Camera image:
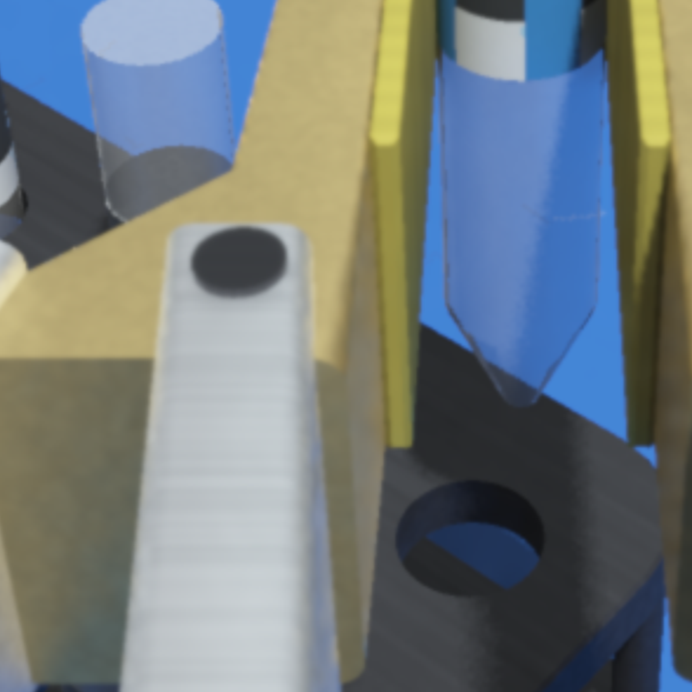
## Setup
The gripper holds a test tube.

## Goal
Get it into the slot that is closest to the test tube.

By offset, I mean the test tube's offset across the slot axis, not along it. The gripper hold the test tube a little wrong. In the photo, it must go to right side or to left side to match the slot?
Left side

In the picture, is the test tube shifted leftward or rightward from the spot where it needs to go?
It's shifted rightward.

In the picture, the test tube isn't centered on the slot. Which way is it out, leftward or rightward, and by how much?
Rightward, 5 mm

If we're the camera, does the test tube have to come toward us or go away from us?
away from us
